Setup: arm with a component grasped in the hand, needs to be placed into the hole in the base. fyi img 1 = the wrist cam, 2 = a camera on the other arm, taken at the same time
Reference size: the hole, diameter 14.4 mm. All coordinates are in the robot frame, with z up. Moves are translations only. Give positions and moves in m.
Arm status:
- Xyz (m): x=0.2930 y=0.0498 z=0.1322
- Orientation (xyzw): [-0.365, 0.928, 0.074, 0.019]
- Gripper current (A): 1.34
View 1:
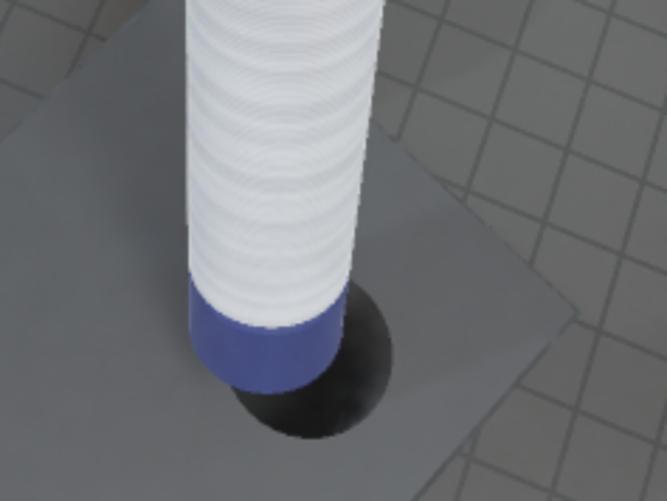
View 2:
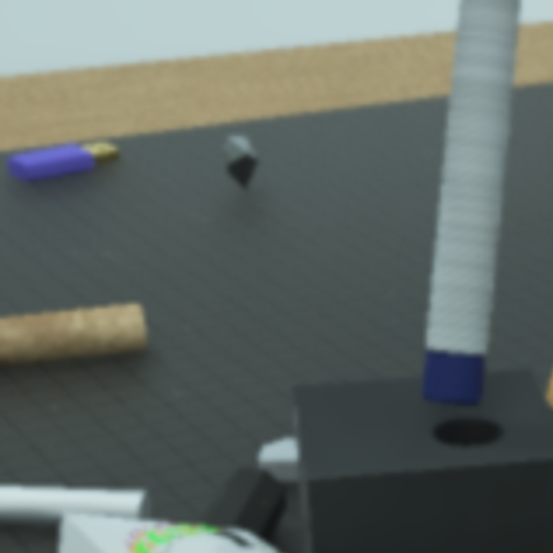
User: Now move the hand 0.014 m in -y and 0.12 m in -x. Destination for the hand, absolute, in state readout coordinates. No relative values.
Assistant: x=0.1730 y=0.0358 z=0.1322
